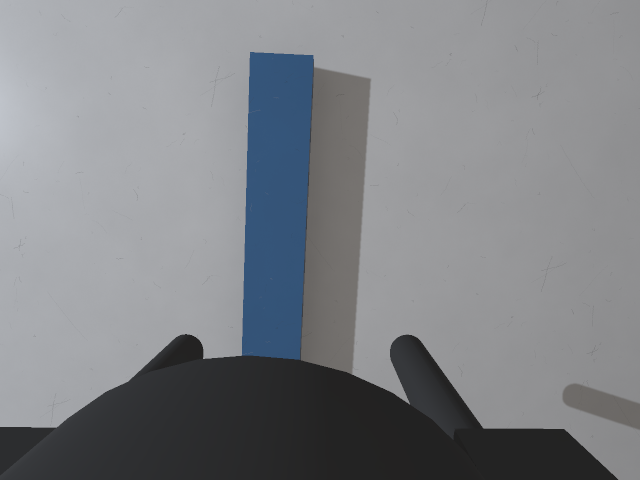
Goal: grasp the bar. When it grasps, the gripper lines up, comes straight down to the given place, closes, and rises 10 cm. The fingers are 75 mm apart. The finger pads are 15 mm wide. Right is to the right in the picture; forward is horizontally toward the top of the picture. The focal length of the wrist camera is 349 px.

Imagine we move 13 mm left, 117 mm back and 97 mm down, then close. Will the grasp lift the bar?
No
